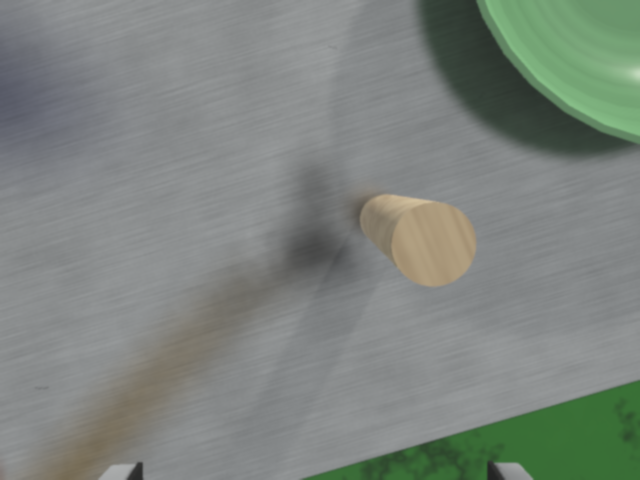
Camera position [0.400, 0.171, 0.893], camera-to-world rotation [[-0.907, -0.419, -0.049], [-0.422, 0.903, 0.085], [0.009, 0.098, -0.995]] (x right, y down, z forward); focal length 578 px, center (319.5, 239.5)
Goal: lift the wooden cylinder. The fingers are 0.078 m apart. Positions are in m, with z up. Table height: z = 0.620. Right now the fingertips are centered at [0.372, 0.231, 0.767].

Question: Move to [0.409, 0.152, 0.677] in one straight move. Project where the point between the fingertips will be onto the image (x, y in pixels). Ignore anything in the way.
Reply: [314, 124]

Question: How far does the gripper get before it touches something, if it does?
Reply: About 0.052 m
